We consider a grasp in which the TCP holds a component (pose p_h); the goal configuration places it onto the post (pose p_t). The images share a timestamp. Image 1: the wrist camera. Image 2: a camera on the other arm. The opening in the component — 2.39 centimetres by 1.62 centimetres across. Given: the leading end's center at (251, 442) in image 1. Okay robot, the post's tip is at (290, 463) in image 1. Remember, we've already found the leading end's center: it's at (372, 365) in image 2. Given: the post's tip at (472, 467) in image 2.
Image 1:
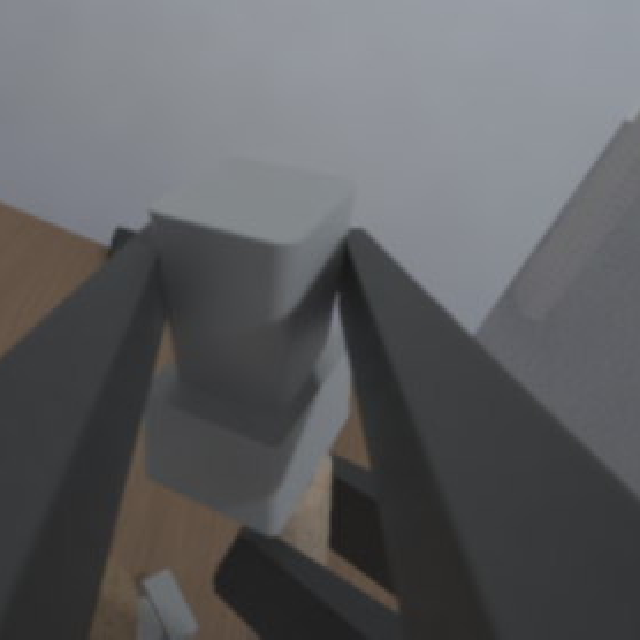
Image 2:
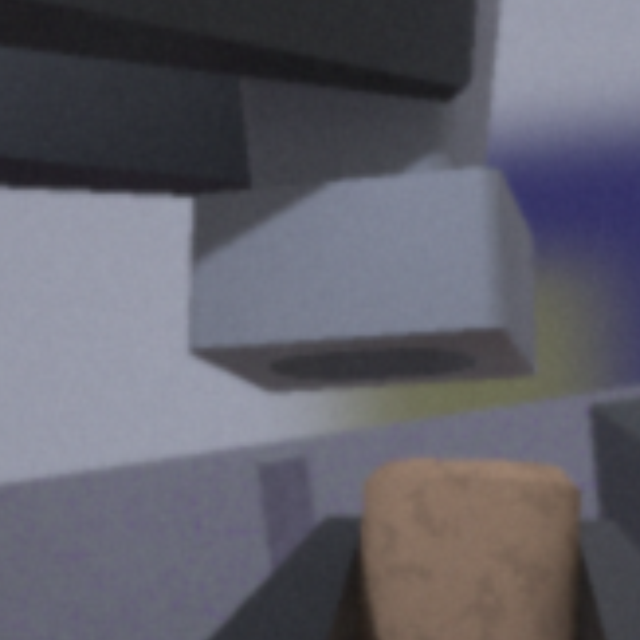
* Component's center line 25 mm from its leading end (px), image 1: (254, 325)
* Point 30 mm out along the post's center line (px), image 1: (295, 329)
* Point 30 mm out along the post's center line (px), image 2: (479, 200)
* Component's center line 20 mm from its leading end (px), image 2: (371, 197)
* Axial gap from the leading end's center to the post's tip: 11.8 mm
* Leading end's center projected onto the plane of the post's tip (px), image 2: (367, 470)
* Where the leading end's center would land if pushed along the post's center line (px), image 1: (250, 497)
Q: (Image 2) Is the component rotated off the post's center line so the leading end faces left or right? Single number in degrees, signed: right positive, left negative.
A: 3
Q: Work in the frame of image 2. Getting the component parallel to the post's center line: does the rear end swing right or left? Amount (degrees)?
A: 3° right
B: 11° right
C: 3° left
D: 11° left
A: A
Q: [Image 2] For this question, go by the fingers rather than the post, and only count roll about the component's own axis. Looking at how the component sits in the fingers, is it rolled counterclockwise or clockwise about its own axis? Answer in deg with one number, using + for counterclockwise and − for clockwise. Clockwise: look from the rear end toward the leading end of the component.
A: -27
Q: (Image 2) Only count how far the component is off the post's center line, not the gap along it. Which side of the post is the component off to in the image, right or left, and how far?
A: Left, 11.4 mm
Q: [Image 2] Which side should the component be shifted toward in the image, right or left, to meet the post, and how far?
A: Right, 11.4 mm
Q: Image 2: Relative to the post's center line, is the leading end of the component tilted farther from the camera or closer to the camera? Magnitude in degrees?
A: 1° farther
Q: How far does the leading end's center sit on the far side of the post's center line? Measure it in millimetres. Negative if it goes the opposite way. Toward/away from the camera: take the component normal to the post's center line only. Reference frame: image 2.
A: 5.5
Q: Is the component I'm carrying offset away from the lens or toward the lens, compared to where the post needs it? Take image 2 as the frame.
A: It's offset away from the lens.
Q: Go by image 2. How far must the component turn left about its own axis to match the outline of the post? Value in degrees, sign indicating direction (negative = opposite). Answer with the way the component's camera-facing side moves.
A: -9
